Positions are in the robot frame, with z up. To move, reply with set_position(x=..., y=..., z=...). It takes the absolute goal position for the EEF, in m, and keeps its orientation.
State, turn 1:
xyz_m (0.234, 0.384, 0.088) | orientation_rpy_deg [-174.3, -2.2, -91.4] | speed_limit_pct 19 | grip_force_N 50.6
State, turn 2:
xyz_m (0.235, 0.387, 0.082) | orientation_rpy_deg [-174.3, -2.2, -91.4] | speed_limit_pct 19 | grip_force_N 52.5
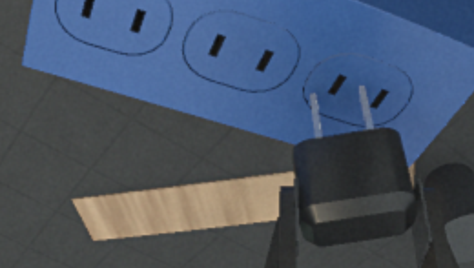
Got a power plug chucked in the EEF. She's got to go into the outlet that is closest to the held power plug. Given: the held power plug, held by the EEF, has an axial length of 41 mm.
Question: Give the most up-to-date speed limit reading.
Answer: 19%
